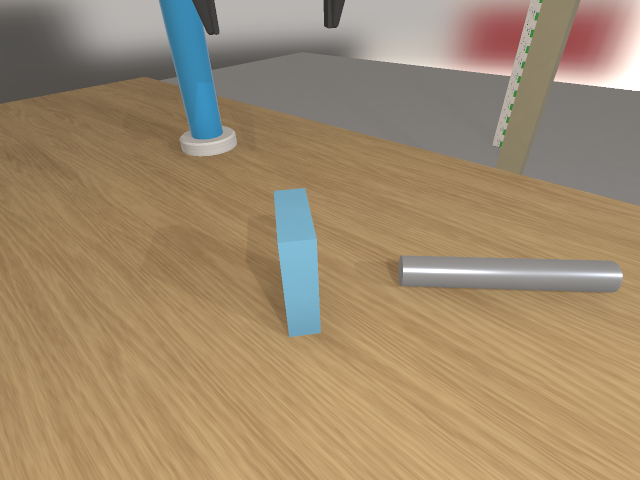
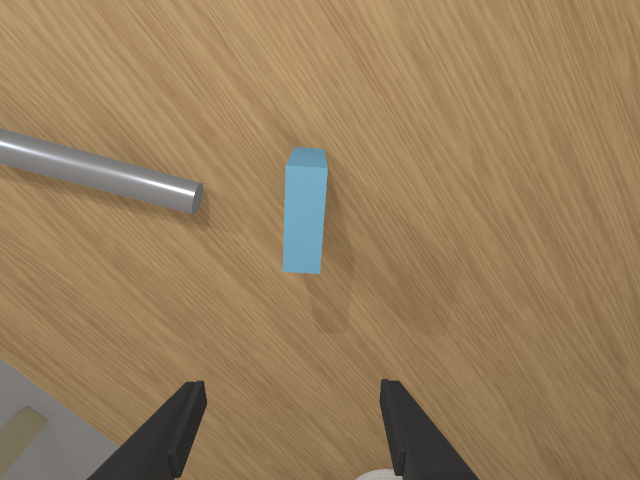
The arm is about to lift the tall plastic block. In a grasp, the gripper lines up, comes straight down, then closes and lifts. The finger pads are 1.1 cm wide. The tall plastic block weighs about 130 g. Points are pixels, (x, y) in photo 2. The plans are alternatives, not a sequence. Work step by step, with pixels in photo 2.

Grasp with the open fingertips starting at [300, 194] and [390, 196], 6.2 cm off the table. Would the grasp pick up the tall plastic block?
Way in: a finger hits the tall plastic block at [294, 213].
Answer: No

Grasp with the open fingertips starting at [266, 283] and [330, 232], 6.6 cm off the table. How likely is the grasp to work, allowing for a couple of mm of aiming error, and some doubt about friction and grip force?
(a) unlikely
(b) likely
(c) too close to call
Way in: clear.
The fingers overlap it by 2.3 cm from their tips.
They meet a corner or a slope.
That's too steep for friction to hold.
Answer: a

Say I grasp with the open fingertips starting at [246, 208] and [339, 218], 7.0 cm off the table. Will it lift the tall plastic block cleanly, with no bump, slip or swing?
Way in: clear.
The fingers overlap it by 1.8 cm from their tips.
Width at the pads: 2.5 cm
Once gripped, the pads press on it head-on.
Weight: about 130 g
Center of mass: [305, 203], 0.1 cm horizontally from the middle of where it's gripped
The pads can hold that.
Answer: Yes

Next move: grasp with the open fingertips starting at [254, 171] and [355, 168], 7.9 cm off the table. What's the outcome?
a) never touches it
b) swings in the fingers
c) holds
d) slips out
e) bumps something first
Way in: clear.
The fingers overlap it by 1.0 cm from their tips.
Width at the pads: 2.4 cm
Once gripped, the pads press on it head-on.
Weight: about 130 g
Center of mass: [305, 203], 3.1 cm horizontally from the middle of where it's gripped
The pads can hold that.
Answer: c

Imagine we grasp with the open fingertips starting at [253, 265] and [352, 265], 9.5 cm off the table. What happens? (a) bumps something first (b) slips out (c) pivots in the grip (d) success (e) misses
Way in: clear.
Between the pads: nothing. They close 0.6 cm short of it.
Answer: e

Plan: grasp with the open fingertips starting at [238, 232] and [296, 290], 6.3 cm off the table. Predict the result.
Way in: clear.
Between the pads: nothing. They close 0.8 cm to the side of it.
Answer: The fingers miss it, and close on air.

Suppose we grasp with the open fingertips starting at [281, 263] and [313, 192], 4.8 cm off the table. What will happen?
Way in: a finger hits the tall plastic block at [306, 202].
Answer: A finger hits the tall plastic block on the way in.
